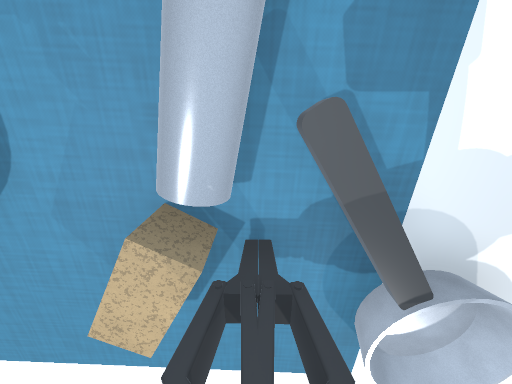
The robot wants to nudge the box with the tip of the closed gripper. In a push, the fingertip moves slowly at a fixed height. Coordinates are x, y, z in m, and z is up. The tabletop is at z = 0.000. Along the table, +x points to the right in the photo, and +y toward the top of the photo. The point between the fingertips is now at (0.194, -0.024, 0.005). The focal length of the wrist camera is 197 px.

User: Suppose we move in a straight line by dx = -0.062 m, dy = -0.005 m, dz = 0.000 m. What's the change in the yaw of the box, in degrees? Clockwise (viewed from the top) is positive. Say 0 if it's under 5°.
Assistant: -30

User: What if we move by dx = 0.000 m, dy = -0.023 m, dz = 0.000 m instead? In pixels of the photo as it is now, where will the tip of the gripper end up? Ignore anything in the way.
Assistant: (258, 275)

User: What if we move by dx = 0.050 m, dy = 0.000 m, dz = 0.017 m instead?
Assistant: (334, 269)
